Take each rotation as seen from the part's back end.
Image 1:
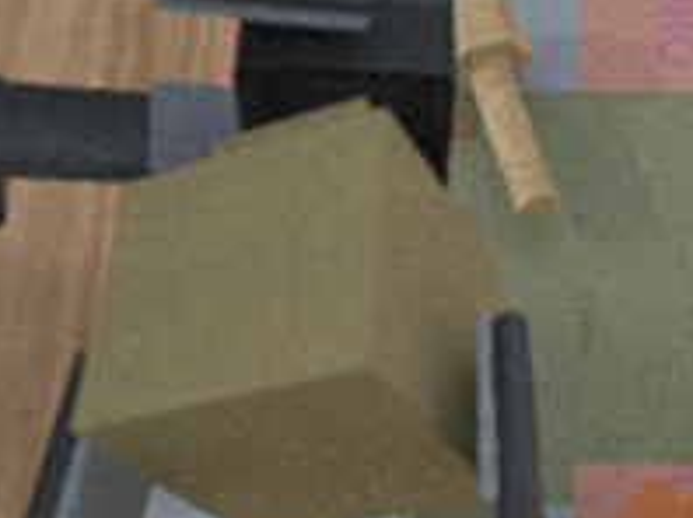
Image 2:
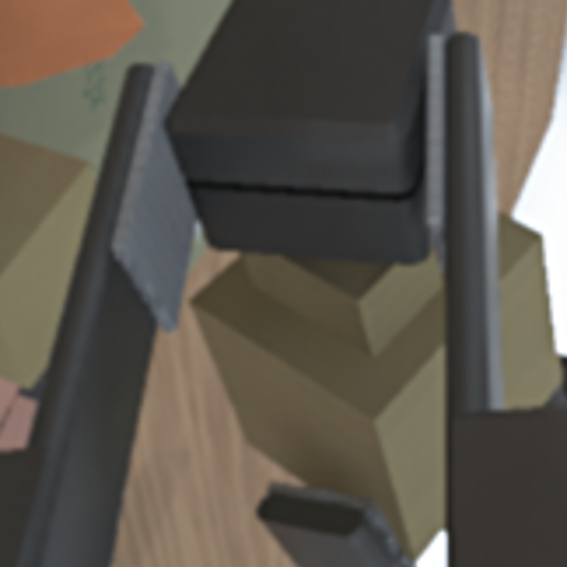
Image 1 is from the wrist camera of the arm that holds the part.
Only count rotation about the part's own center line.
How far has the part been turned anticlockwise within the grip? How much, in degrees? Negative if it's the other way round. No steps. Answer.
17
